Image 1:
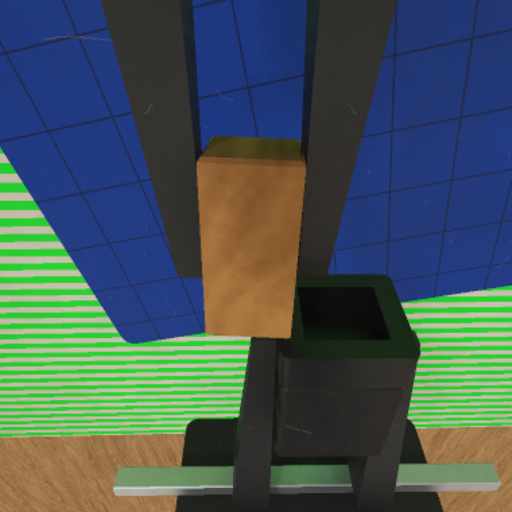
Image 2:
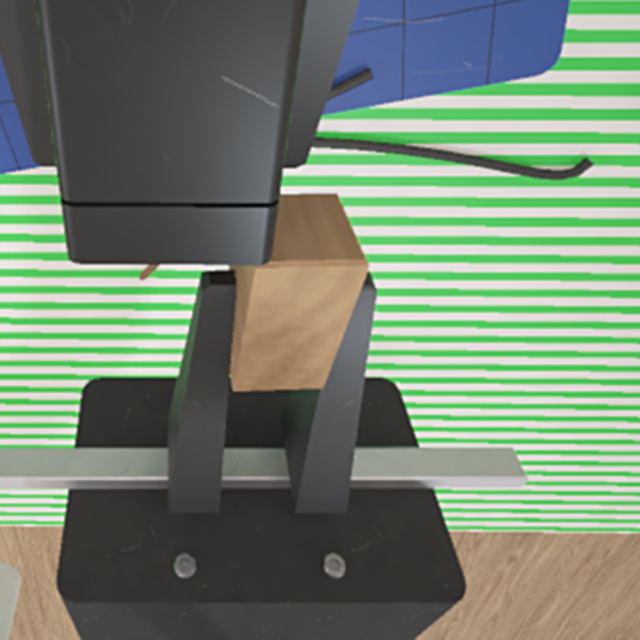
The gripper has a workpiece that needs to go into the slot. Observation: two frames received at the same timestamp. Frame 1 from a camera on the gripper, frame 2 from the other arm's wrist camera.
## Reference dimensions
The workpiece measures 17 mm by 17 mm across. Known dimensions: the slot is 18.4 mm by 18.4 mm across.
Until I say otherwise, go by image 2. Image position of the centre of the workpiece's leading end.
[300, 224]

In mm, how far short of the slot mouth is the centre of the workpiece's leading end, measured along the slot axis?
1.2 mm

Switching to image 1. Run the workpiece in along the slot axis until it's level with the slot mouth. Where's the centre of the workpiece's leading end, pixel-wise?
[250, 319]

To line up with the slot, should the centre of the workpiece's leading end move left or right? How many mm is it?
20.0 mm right

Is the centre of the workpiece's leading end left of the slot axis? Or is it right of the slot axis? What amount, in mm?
20.0 mm left

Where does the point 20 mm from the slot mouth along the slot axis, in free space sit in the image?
[356, 233]

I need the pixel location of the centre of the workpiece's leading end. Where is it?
[250, 315]

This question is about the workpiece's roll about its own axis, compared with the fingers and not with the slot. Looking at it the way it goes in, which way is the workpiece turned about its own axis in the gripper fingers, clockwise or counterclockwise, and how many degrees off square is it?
3° clockwise

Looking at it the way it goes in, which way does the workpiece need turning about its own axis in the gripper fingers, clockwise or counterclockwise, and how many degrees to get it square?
3° counterclockwise

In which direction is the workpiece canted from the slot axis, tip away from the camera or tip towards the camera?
Towards

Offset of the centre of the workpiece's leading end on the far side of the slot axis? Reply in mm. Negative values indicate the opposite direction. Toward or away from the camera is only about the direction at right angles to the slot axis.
-5.6

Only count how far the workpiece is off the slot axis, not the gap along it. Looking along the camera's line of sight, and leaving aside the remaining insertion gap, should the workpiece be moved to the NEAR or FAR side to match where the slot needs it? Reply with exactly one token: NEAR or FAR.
FAR

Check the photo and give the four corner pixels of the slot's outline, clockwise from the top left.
[297, 286], [373, 287], [391, 340], [304, 340]

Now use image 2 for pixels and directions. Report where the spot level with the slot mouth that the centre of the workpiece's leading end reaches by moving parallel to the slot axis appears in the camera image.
[301, 218]

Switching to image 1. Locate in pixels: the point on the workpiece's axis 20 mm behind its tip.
[252, 228]

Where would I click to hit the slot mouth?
[341, 311]

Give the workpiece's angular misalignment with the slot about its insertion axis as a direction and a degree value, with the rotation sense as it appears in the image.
clockwise 3 deg

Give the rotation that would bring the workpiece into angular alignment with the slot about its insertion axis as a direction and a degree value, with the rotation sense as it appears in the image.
anticlockwise 3 deg

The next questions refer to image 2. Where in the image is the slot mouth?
[169, 208]

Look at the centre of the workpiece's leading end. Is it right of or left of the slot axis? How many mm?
20.7 mm right

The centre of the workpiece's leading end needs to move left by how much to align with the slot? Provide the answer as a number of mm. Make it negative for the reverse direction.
20.7
